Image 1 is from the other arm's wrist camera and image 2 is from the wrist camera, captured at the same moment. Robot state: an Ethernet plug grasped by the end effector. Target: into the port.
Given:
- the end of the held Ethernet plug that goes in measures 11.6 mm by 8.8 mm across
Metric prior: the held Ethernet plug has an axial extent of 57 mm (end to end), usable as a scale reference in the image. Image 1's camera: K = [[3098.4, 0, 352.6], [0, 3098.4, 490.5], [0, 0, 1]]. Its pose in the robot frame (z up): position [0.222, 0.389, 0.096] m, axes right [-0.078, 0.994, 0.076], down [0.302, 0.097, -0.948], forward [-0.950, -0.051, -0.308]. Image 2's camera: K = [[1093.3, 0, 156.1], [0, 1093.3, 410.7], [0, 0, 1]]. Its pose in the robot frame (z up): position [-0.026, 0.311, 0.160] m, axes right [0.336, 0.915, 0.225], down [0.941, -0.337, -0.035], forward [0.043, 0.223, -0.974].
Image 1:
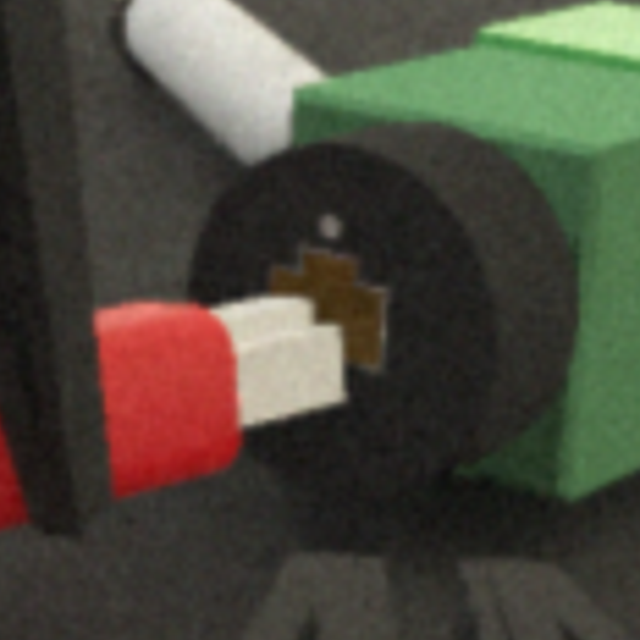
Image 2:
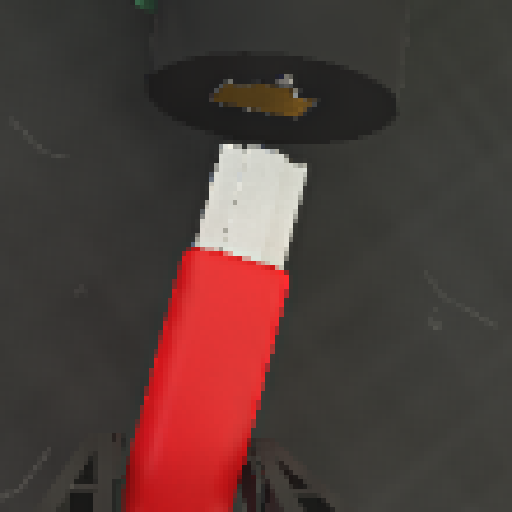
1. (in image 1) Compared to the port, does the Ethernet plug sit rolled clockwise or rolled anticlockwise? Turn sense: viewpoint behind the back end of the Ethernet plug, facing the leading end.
Anticlockwise
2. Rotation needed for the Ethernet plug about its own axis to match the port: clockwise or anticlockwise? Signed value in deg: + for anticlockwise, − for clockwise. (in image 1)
-10
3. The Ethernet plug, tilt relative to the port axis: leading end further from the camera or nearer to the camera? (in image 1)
Nearer
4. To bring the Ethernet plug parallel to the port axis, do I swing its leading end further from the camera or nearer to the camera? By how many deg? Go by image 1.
Further, 7°
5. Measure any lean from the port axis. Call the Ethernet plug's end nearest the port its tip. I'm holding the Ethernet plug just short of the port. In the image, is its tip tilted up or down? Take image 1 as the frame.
Down
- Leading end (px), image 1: [294, 358]
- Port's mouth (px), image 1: [325, 317]
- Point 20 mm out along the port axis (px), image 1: [203, 358]
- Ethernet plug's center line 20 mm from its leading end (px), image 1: [141, 395]
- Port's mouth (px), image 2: [262, 100]
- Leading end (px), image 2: [261, 161]
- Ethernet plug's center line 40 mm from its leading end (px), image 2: [187, 450]
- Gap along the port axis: 7.4 mm
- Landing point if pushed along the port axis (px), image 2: [267, 108]
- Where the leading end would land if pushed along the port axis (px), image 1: [337, 343]
